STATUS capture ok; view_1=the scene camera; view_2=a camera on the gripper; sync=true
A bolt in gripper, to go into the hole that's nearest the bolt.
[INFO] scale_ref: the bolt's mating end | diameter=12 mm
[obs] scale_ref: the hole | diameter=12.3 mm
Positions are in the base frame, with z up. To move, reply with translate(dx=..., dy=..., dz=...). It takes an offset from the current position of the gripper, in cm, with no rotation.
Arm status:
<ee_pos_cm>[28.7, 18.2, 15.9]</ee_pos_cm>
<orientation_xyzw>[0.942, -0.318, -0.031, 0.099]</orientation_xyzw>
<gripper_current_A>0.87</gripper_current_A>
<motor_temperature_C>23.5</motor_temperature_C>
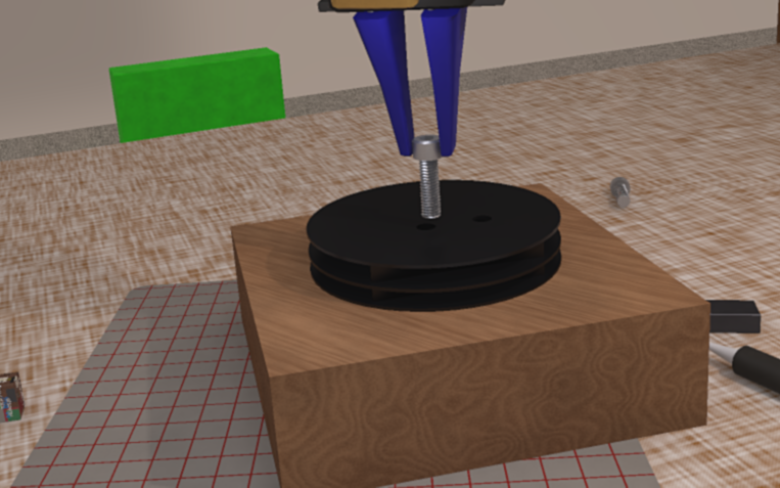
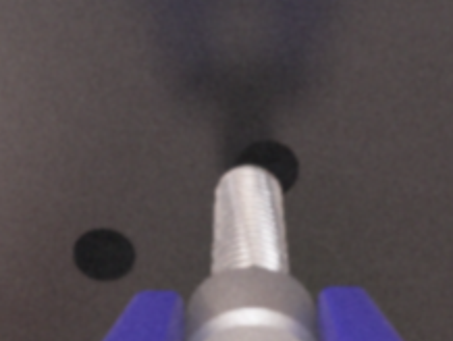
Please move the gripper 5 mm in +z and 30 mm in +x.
translate(dx=3.0, dy=0.0, dz=0.5)
